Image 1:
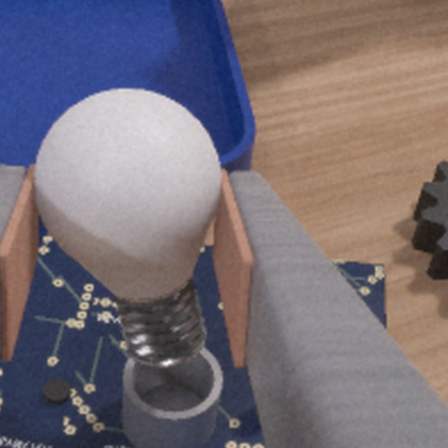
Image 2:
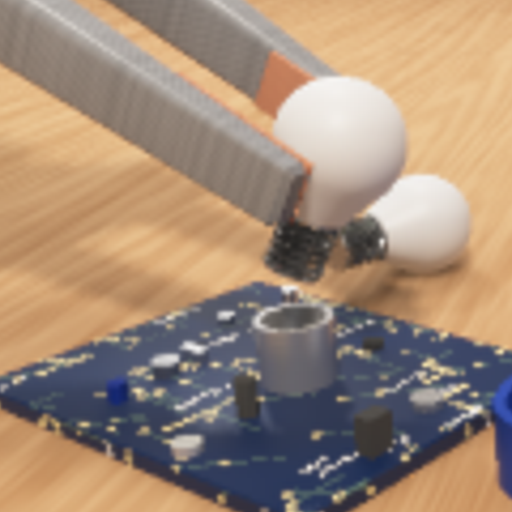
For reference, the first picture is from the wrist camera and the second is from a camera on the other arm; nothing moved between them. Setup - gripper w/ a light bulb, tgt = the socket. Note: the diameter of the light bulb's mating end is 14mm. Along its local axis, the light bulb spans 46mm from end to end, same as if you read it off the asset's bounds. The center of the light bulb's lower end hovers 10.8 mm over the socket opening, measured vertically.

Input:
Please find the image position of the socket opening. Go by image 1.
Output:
x=172, y=377

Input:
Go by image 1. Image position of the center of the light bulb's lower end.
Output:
x=167, y=345

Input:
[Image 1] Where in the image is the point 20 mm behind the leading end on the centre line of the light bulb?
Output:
x=142, y=244

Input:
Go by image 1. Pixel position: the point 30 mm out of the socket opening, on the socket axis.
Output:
x=183, y=271

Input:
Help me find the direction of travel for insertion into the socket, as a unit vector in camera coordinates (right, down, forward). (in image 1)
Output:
[-0.02, 0.82, 0.57]

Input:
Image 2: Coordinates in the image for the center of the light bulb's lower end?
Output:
x=291, y=270

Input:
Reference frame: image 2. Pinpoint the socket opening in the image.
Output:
x=293, y=317

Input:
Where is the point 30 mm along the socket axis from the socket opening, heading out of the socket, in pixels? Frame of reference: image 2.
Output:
x=280, y=189

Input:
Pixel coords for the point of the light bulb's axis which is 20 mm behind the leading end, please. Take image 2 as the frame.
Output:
x=322, y=190

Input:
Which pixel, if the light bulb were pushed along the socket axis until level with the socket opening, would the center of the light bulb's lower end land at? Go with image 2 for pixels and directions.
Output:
x=295, y=314

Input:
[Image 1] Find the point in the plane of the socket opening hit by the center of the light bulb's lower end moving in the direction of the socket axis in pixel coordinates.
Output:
x=164, y=379

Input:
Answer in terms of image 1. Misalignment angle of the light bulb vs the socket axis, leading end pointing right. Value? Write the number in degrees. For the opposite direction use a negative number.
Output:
16

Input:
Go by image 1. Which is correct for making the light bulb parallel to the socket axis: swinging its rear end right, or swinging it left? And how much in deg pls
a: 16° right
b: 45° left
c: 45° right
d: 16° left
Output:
a

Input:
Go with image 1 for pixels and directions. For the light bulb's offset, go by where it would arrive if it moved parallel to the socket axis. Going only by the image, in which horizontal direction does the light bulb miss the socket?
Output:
Leftward

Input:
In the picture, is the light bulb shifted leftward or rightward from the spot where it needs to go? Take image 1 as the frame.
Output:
It's shifted leftward.

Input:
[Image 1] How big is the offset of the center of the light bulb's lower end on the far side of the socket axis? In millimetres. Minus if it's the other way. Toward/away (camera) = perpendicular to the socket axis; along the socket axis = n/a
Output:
-1

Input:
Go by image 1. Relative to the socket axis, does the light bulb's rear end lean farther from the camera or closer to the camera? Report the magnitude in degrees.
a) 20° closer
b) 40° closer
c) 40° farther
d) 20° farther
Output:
d
